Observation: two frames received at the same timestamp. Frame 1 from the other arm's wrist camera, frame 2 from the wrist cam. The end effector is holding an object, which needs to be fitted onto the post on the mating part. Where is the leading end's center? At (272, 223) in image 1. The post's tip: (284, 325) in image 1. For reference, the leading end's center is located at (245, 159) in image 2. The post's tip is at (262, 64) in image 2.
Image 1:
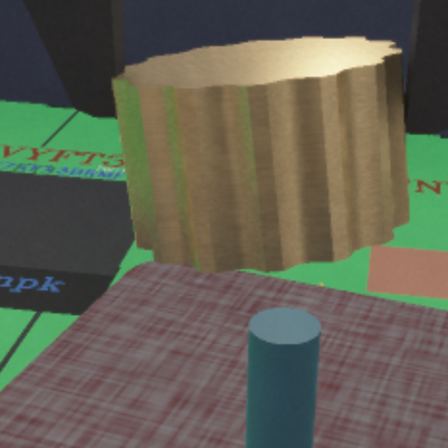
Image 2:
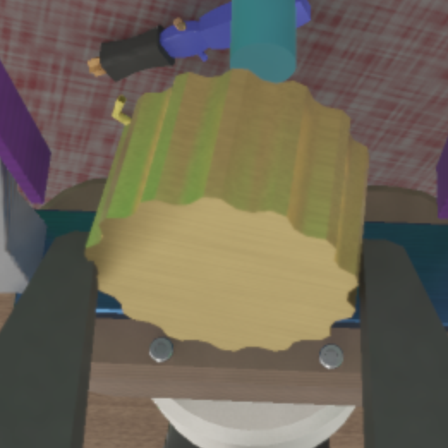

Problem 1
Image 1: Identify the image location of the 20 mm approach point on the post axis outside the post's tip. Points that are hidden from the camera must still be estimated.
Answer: (292, 169)
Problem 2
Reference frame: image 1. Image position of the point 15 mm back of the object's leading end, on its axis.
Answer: (259, 90)
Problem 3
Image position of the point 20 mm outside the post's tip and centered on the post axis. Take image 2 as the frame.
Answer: (261, 196)
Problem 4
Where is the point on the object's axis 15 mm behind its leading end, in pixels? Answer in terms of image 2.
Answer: (225, 259)
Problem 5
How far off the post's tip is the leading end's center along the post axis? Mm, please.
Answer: 14 mm
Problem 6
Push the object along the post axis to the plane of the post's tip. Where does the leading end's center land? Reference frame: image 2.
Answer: (247, 71)
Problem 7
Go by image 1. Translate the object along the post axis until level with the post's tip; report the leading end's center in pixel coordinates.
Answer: (268, 330)
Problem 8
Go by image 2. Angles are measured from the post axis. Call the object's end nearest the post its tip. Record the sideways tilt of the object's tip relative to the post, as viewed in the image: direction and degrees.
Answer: Right, 7.6°
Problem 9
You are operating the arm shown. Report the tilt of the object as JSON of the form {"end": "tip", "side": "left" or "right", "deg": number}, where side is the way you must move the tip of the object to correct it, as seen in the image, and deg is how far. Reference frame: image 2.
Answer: {"end": "tip", "side": "left", "deg": 7.6}
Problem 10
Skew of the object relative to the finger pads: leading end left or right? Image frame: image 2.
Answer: Right
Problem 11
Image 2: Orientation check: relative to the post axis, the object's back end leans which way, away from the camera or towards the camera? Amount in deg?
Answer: Towards, 6.5°
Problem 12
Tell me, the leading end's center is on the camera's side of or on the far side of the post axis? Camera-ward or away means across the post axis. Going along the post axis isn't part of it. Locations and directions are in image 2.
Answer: Far side
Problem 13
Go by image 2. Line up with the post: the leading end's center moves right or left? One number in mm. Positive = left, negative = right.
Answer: -2
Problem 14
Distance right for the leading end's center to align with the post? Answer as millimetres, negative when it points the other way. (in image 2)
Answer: 2
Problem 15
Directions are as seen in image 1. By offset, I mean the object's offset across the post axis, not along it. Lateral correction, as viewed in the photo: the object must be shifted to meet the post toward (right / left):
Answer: Right
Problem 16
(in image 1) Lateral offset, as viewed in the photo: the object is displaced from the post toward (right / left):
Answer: Left
